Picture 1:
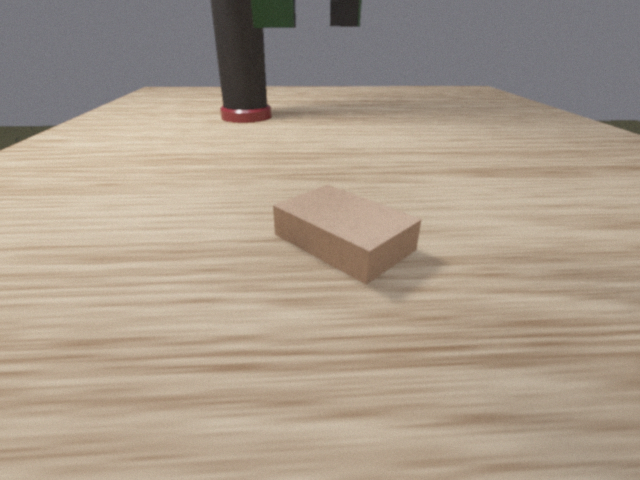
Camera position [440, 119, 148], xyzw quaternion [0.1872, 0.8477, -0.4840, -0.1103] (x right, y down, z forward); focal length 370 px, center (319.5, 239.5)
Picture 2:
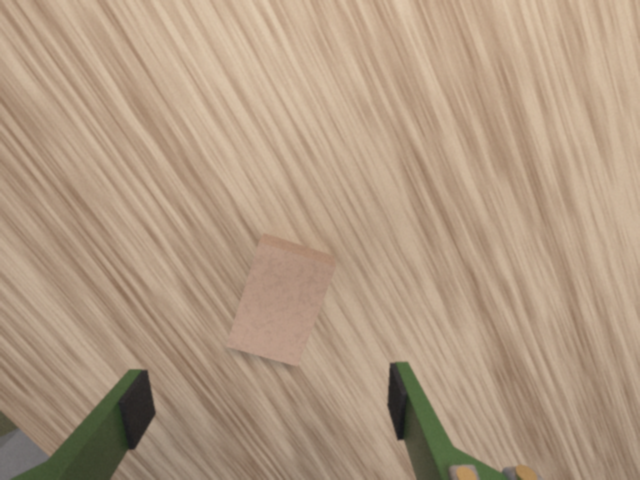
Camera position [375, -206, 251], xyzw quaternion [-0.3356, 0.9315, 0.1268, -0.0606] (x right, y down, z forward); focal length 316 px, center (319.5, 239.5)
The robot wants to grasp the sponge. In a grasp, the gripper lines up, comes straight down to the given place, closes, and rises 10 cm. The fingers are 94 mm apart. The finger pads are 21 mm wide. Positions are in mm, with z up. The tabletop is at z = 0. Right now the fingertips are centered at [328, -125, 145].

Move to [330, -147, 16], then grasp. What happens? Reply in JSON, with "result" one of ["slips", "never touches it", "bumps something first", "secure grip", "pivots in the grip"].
{"result": "slips"}
